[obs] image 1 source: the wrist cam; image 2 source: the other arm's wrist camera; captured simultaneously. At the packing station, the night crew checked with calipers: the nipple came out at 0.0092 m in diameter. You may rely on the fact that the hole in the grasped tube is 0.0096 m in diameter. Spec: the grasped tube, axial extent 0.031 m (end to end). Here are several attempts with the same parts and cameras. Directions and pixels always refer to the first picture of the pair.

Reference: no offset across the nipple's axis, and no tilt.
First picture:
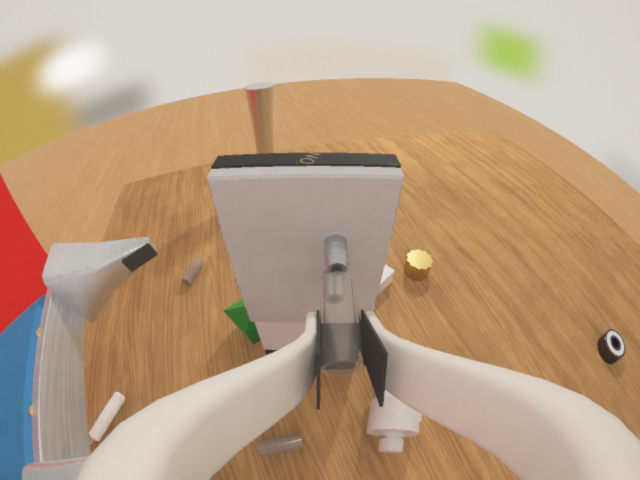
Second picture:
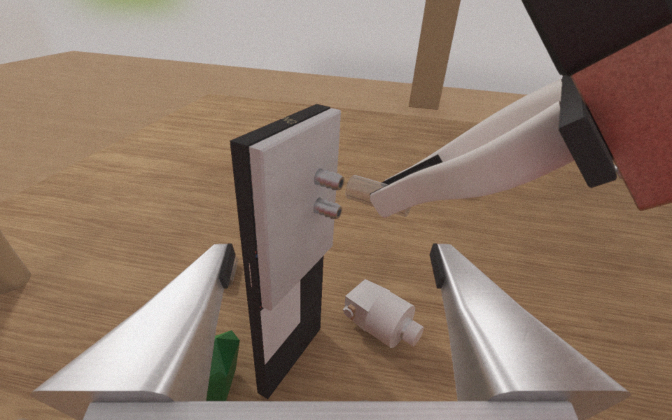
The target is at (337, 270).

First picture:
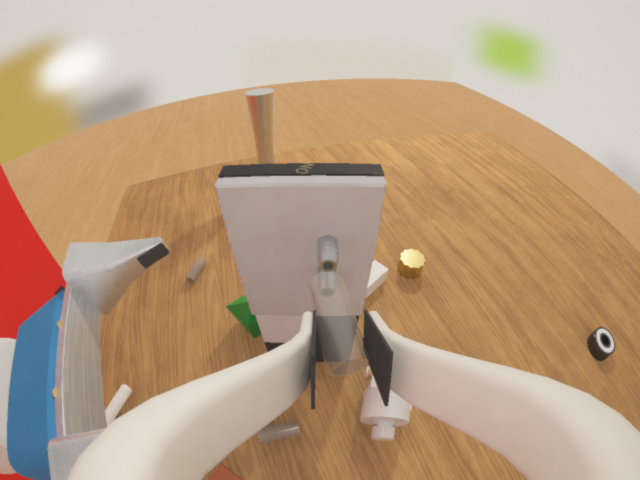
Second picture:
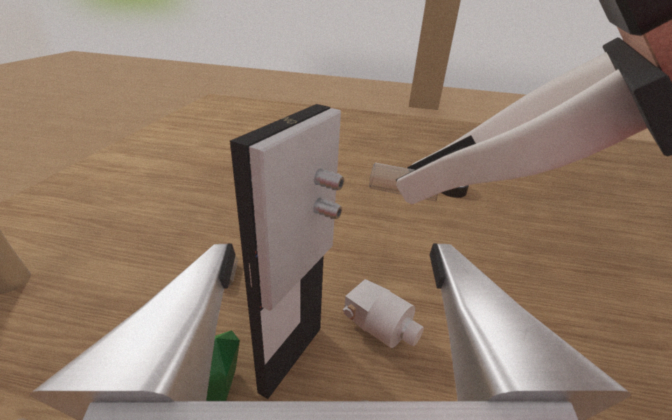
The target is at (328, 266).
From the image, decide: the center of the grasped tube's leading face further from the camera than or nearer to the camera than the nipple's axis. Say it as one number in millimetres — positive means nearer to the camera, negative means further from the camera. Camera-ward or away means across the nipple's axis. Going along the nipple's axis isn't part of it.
10
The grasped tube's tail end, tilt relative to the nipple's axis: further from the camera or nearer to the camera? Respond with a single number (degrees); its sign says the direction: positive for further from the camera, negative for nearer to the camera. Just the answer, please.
1.1
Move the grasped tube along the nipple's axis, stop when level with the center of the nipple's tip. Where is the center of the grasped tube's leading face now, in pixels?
(323, 247)
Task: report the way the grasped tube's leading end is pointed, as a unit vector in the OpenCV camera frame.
[-0.21, -0.66, 0.72]

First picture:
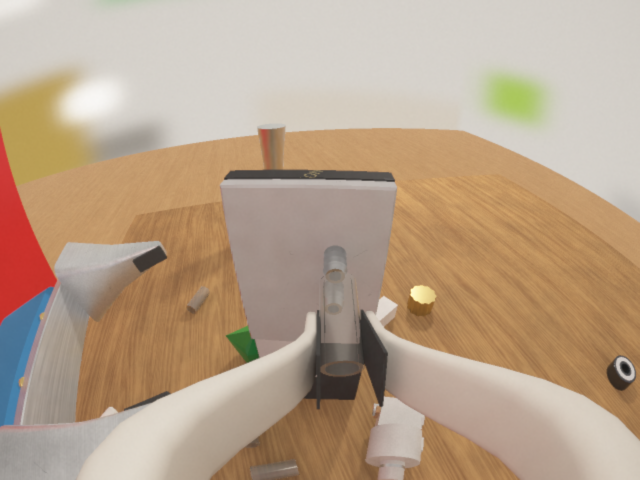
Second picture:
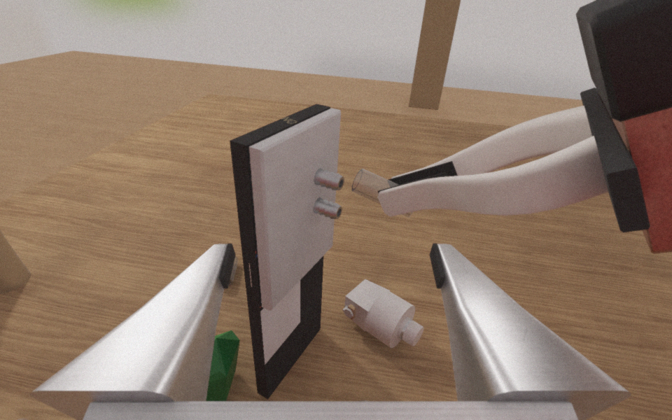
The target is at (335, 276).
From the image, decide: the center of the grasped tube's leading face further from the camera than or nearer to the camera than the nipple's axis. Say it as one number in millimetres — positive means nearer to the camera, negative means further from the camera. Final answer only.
4
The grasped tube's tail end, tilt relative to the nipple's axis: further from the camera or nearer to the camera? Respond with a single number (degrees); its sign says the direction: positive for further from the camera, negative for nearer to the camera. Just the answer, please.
10.0
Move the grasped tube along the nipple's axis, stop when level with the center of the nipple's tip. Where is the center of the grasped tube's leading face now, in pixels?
(337, 267)
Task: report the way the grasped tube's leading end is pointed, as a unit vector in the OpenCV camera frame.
[0.00, -0.66, 0.75]
